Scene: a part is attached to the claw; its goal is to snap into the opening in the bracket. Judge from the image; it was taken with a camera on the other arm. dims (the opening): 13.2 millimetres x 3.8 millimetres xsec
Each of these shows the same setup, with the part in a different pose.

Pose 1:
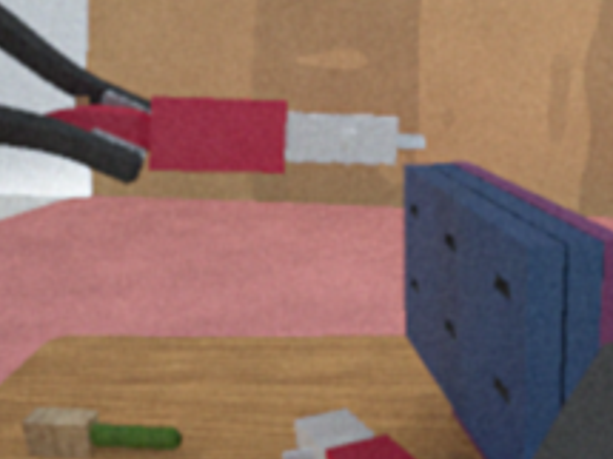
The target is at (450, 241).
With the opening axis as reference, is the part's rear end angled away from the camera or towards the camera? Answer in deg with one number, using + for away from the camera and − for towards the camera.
-4

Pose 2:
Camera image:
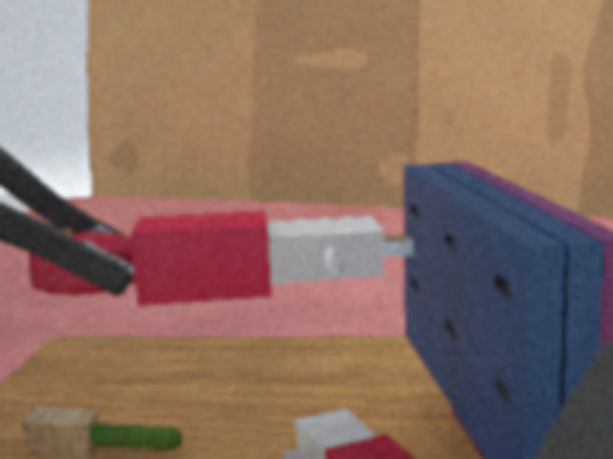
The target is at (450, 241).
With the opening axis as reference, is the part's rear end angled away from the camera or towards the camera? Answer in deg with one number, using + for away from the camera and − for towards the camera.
0

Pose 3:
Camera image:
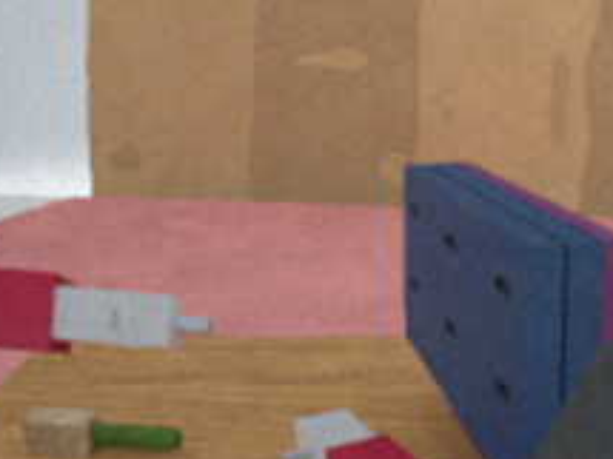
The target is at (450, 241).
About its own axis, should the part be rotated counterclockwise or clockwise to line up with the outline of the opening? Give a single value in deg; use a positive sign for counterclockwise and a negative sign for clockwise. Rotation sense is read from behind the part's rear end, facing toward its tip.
-23
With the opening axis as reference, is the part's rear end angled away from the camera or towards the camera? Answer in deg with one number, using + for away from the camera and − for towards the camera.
3

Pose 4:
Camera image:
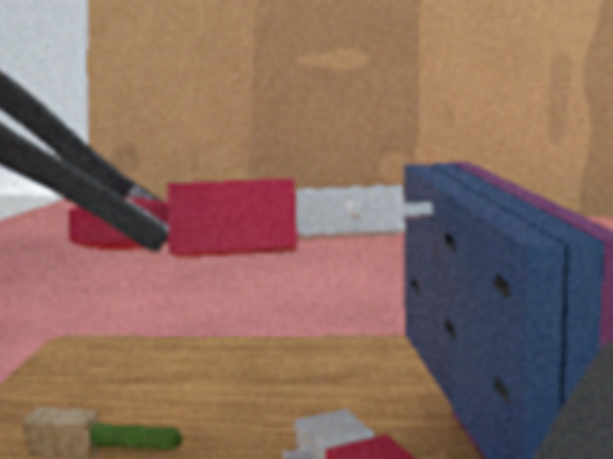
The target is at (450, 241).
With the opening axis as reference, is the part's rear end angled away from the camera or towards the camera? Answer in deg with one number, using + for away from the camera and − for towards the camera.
2

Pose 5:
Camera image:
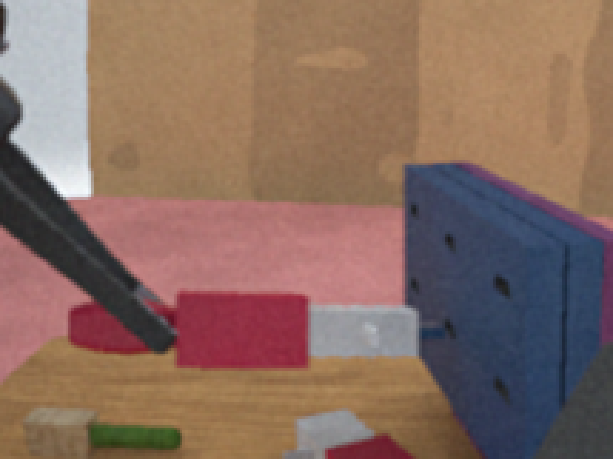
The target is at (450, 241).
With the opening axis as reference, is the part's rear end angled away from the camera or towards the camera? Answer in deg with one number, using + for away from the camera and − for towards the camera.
-3

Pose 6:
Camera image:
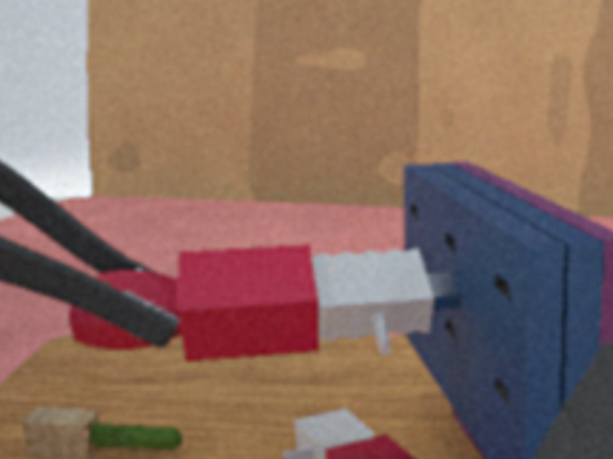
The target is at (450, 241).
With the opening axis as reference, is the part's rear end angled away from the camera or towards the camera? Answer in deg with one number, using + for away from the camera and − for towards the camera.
0

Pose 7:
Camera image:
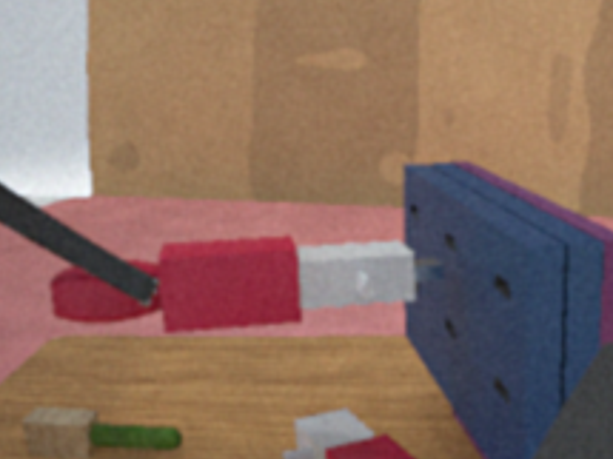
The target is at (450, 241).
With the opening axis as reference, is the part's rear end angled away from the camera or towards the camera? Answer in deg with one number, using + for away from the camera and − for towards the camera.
-1

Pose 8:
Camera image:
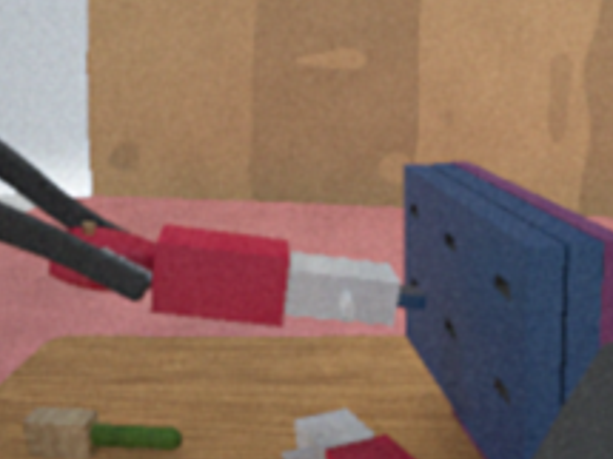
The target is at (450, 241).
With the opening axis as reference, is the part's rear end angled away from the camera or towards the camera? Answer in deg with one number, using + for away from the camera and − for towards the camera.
-2
